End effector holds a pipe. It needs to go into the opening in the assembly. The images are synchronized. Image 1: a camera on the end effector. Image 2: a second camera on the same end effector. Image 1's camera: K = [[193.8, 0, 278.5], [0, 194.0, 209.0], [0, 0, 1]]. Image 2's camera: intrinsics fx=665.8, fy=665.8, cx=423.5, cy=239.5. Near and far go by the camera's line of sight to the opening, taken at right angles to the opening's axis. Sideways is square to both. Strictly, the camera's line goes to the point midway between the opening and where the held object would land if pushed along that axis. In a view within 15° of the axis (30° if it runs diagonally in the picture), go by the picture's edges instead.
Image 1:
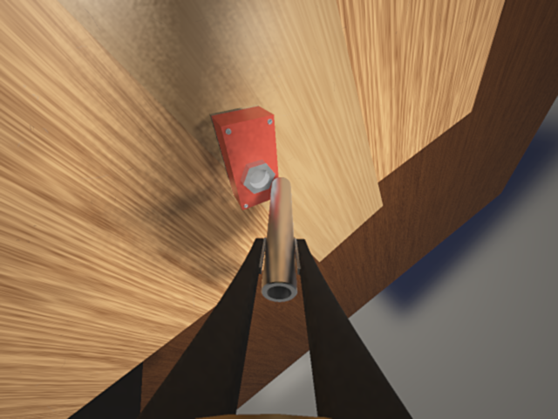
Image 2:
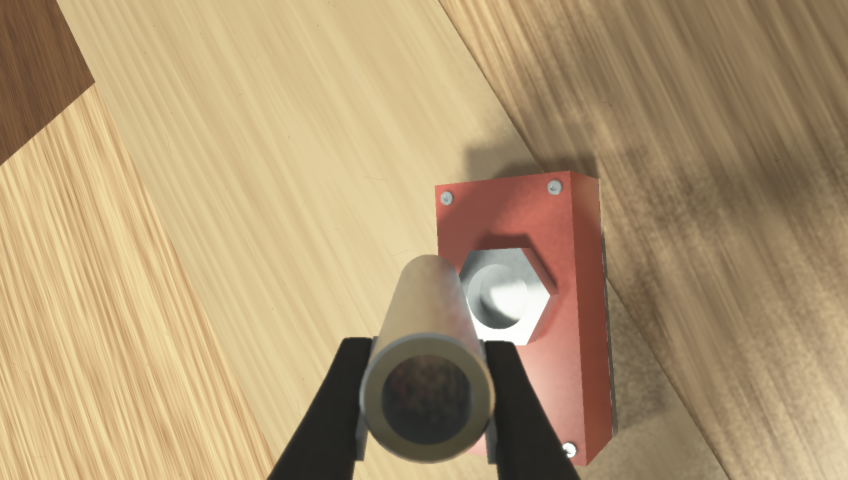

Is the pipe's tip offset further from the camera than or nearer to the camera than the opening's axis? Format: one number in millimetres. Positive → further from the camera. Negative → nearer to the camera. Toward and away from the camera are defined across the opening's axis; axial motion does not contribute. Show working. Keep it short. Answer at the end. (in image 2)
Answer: Image 2: leading end at (429, 284), opening at (497, 296)
Image 1: leading end at (281, 185), opening at (259, 179)
Let g be the gap along the axis, d the offset away from image 2's camera, and s the offset downward in image 2
s ≈ -7.8 mm
In image 2 it looks 21.9 mm out along the axis: 0.39 g + 0.92 d + 0.04 s = 21.9
In image 1 it looks 20.4 mm out along the axis: 0.6 g + 0.26 d - 0.75 s = 20.4
Solving: g = 16.9 mm, d = 17.0 mm
So: 17.0

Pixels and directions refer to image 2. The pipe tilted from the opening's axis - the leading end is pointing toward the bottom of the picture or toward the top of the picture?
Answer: up

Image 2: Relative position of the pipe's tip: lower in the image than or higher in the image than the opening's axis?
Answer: higher

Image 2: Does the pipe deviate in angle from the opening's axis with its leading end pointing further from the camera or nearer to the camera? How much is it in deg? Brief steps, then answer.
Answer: Leading end at (429, 284)
50 mm back along its center line: (428, 311)
If it were straight, that would be at (343, 295)
The difference has a component of 69.6 px nearer to the camera
At about 3.08 px/mm, that's 69.6 / 3.08 = 22.6 mm
Its tail end leans asin(22.6 / 50) = 27° that way, so its leading end points further from the camera
So: further, 27°
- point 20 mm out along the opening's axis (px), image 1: (267, 188)
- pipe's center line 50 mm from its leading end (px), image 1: (280, 213)
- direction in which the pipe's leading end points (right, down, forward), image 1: [0.02, -0.60, 0.80]
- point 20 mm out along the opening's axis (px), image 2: (473, 301)
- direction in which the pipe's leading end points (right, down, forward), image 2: [0.01, -0.08, 1.00]
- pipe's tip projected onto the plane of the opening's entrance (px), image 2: (451, 282)
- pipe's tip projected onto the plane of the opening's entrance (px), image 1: (274, 178)

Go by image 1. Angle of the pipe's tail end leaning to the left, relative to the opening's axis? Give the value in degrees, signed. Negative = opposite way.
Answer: 21

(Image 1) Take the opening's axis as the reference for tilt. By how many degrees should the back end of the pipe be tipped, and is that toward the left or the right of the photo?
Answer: 21°, toward the right.
